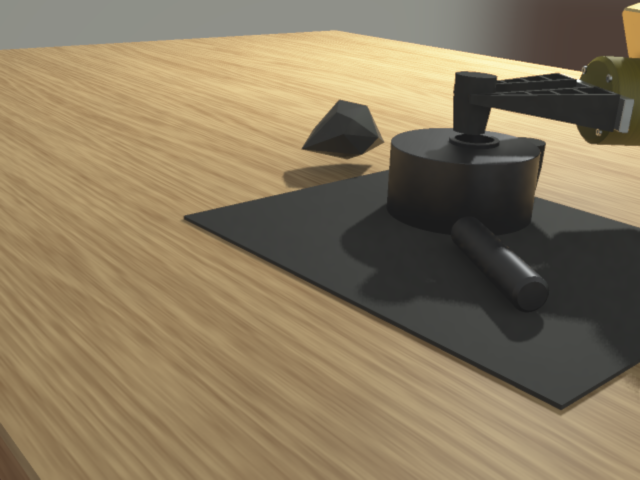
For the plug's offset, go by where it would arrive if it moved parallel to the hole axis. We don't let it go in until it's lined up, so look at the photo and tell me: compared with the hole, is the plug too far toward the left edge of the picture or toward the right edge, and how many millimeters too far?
Toward the left edge, 4 mm

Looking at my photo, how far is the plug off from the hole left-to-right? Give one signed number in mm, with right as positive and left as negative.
-4 mm

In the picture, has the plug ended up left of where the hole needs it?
Yes

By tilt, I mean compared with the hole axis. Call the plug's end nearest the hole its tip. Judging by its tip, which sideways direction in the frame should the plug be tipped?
Right
